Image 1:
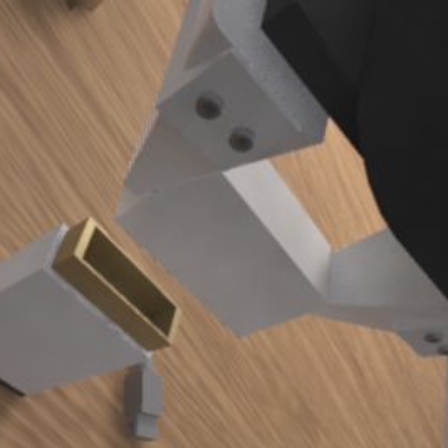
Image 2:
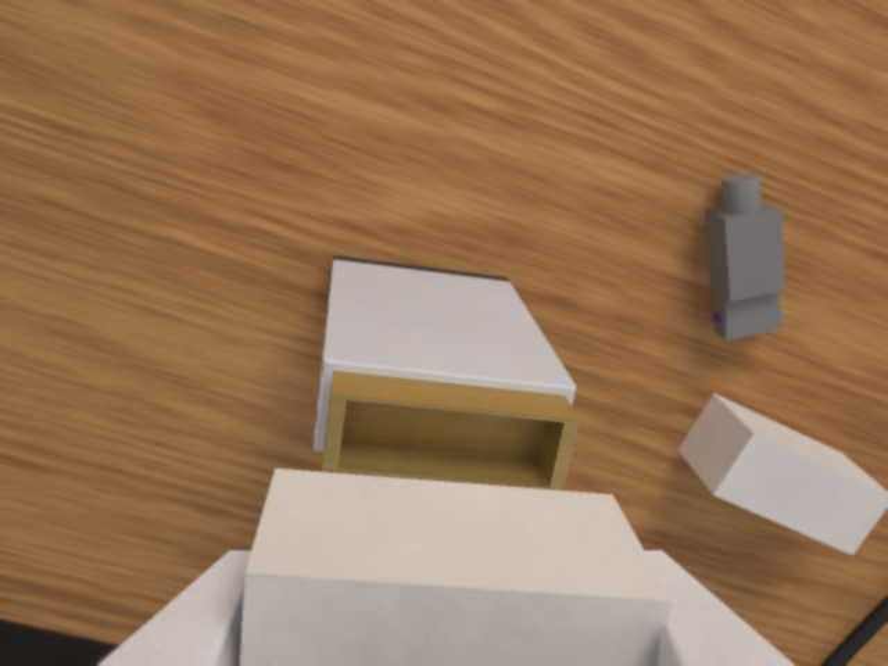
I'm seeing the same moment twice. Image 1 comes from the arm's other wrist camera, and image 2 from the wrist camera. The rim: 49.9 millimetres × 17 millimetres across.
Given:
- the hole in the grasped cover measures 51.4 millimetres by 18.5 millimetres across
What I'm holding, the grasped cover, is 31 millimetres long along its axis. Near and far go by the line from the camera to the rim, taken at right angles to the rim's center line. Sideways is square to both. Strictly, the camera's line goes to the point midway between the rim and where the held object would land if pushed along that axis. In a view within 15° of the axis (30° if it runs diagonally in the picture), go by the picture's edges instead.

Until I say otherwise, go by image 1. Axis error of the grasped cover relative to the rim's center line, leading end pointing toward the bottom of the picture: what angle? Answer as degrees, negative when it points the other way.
3
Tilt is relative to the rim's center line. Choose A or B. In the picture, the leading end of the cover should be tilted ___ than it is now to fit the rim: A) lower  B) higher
B
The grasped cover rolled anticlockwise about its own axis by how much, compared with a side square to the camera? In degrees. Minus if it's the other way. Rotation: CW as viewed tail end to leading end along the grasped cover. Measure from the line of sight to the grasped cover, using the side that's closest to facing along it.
34
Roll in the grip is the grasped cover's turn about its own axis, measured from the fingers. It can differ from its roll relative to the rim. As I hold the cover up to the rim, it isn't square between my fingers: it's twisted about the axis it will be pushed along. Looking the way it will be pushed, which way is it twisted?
Clockwise
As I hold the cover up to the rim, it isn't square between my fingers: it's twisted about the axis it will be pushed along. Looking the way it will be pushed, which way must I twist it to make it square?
Counterclockwise
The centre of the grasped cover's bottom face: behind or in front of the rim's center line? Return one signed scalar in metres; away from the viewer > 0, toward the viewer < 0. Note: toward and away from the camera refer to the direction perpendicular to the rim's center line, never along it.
-0.0064
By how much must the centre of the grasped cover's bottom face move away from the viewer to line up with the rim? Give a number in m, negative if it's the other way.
0.0064
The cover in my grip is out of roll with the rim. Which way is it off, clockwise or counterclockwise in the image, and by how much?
Counterclockwise, by 2°.
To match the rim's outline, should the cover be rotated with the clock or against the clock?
with
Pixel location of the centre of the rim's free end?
(133, 284)
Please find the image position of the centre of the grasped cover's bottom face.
(188, 257)
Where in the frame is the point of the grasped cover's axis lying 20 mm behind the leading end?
(244, 227)
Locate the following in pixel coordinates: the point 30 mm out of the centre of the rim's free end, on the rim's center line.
(203, 254)
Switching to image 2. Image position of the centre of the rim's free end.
(451, 445)
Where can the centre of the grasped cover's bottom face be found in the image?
(438, 543)
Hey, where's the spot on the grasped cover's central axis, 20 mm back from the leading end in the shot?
(447, 614)
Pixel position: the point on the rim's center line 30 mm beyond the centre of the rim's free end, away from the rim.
(471, 527)
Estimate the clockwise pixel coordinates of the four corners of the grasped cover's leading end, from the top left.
(275, 467), (611, 494), (589, 613), (266, 593)
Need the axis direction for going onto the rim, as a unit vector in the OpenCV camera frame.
[-0.10, -0.33, 0.94]
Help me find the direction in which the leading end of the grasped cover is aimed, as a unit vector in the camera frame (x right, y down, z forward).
[-0.07, -0.28, 0.96]
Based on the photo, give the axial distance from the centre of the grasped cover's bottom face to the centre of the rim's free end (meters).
0.0285
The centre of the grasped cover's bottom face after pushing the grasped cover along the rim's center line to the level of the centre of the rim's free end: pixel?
(425, 463)
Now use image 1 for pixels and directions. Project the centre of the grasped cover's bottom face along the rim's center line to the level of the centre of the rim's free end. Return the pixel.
(121, 286)
